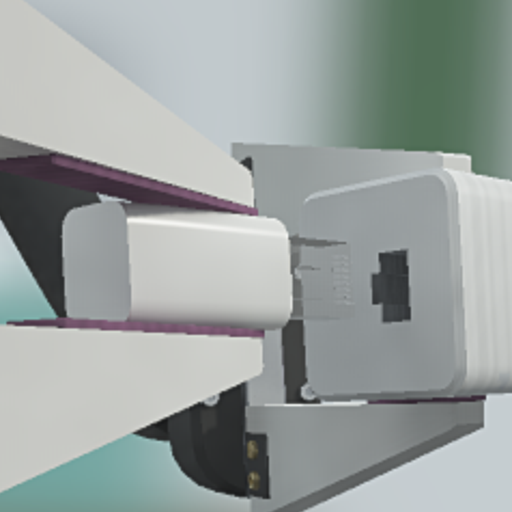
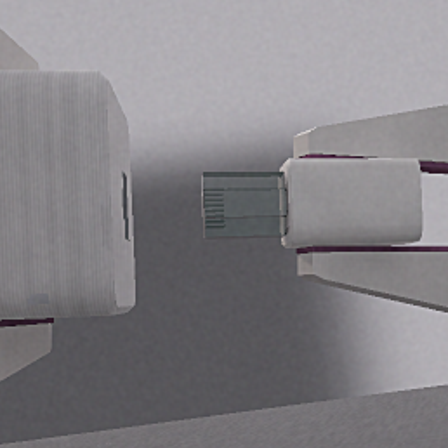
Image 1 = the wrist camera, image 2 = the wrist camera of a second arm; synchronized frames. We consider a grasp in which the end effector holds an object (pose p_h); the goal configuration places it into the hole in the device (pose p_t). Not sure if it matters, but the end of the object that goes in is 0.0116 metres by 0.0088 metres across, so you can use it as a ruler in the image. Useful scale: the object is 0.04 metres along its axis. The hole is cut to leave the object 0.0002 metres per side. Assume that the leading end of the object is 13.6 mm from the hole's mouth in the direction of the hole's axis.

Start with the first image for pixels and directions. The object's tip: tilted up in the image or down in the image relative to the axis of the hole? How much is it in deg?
0°

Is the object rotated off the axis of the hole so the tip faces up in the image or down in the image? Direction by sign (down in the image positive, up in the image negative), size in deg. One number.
0

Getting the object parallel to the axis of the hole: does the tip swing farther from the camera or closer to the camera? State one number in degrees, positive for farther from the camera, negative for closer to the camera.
-2

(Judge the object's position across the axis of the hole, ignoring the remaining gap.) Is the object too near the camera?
Yes

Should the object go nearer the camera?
No
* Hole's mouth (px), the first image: (394, 286)
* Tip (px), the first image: (338, 282)
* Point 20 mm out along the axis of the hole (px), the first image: (297, 281)
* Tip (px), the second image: (202, 206)
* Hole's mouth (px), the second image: (125, 206)
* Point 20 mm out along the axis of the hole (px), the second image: (238, 204)
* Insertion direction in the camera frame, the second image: [-0.99, 0.04, -0.16]
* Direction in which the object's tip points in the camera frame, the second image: [-0.98, 0.04, -0.19]
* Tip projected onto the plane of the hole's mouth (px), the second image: (126, 208)
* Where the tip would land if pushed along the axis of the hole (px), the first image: (402, 285)

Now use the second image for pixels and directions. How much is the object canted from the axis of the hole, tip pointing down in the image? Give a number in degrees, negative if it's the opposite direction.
0
